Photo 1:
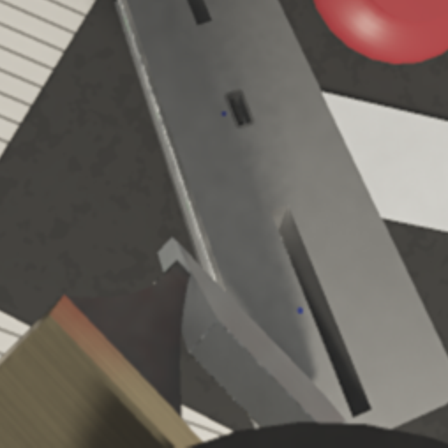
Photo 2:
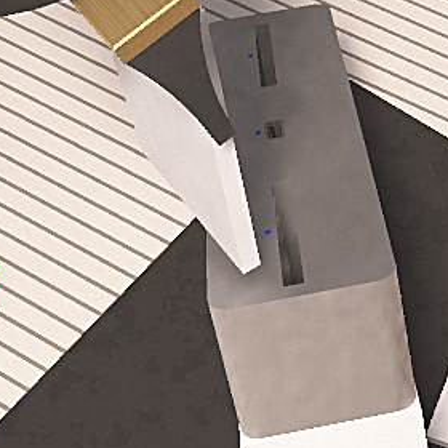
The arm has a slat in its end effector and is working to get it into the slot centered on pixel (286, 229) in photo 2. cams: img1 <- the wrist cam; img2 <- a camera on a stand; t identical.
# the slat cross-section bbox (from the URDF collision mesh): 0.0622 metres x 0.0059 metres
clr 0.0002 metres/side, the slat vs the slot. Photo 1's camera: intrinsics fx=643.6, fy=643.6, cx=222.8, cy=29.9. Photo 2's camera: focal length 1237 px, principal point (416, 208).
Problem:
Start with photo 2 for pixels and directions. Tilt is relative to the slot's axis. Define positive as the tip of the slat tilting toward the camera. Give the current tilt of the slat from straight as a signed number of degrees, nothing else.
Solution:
-19.2
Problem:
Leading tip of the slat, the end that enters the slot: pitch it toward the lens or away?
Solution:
Toward the lens
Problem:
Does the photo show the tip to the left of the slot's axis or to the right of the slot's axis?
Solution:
Left
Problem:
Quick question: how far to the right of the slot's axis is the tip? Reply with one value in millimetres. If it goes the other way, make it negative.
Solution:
-24.7
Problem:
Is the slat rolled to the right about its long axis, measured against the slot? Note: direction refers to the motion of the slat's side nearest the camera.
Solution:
Yes
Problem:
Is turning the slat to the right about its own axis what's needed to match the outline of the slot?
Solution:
No
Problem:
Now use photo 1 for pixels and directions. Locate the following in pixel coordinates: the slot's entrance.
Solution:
(317, 303)
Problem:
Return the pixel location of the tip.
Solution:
(240, 323)
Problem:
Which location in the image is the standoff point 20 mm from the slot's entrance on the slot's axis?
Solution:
(327, 295)
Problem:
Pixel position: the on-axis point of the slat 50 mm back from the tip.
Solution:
(280, 381)
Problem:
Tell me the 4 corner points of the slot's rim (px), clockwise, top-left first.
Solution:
(270, 210), (287, 204), (372, 409), (352, 418)
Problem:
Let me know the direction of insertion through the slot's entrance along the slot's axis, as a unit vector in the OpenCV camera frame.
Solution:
[0.00, 0.48, 0.88]
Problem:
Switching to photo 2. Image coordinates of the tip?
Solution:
(198, 205)
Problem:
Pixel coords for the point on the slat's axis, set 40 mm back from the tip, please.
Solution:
(174, 115)
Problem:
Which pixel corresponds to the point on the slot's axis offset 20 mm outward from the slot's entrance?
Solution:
(275, 174)
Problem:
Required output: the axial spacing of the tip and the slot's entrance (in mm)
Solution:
12.7 mm
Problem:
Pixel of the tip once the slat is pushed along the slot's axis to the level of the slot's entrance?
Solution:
(207, 240)
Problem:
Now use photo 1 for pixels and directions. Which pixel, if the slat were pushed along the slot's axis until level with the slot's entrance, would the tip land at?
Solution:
(239, 326)
